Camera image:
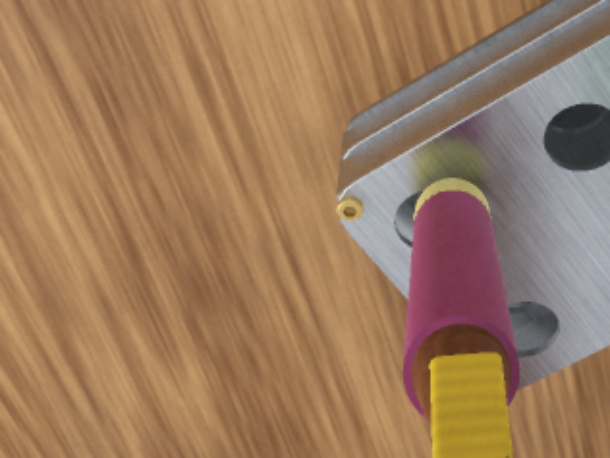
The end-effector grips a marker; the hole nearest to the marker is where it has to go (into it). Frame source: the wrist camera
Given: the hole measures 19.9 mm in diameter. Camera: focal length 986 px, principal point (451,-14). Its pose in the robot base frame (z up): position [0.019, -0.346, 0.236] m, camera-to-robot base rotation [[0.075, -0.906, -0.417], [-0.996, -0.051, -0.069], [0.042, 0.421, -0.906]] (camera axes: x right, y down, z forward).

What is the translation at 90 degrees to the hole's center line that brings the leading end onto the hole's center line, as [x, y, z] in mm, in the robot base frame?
[-5.0, 4.3, 0.0]
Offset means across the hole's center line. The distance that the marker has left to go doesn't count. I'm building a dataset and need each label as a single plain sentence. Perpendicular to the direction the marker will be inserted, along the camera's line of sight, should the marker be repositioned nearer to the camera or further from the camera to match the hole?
It should be repositioned further from the camera.
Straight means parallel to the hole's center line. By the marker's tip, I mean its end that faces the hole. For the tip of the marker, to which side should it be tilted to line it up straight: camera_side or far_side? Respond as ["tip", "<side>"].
["tip", "camera_side"]
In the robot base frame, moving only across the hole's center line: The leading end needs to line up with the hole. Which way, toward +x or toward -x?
-x
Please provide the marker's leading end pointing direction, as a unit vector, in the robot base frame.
[-0.37, -0.05, -0.93]
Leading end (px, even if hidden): (452,214)
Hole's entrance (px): (433,221)
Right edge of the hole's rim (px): (471,219)
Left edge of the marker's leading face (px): (418,216)
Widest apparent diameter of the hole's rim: 78 px
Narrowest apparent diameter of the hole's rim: 62 px
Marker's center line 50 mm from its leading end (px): (456,286)
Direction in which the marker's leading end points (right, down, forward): [-0.02, -0.06, 1.00]
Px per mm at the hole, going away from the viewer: 3.2
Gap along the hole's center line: 3.3 mm
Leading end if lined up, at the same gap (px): (433,229)
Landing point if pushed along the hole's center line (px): (451,206)
